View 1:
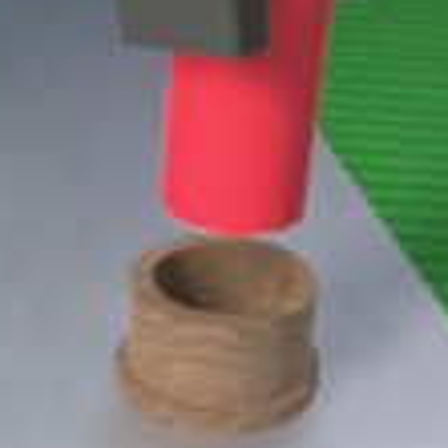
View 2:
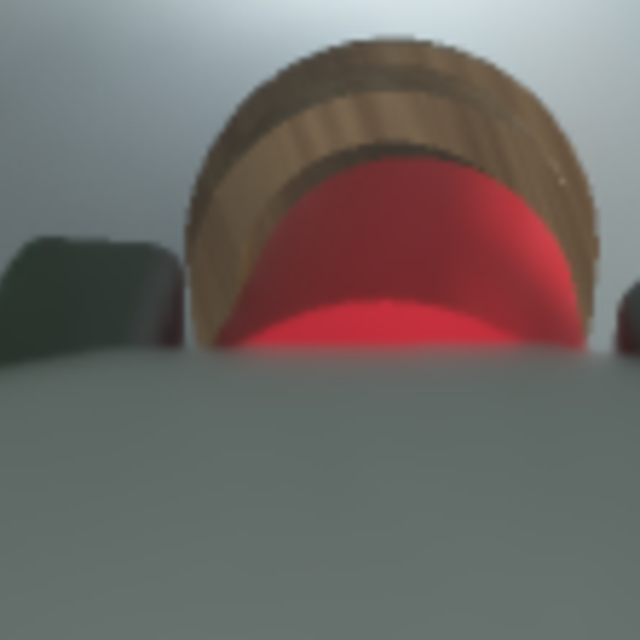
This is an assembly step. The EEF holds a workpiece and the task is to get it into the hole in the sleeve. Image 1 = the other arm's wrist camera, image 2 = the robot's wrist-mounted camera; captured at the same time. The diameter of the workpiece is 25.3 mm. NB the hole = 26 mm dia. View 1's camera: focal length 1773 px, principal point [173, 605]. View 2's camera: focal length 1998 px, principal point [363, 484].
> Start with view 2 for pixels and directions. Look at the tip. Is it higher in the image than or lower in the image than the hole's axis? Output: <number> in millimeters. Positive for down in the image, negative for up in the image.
-1.6
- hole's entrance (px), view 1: [223, 278]
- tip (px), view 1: [232, 202]
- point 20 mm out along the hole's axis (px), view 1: [230, 175]
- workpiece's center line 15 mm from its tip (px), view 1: [241, 120]
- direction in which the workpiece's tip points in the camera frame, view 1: [-0.08, 0.79, 0.61]
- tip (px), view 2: [410, 323]
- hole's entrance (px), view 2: [391, 295]
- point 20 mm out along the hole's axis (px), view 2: [391, 358]
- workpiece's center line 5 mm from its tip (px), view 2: [408, 339]
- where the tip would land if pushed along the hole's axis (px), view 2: [408, 277]
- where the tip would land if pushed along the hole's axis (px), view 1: [227, 283]
